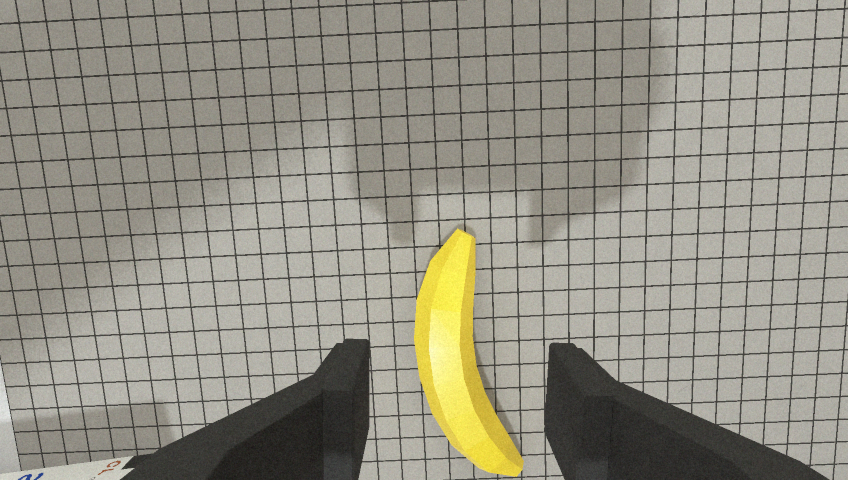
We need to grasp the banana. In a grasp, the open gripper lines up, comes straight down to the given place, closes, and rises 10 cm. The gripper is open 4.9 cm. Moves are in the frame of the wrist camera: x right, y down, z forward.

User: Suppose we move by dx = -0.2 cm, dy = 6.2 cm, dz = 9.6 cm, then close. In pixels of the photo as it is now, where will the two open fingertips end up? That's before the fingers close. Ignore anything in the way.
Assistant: (386, 462) and (493, 464)

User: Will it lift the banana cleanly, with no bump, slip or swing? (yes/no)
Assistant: no
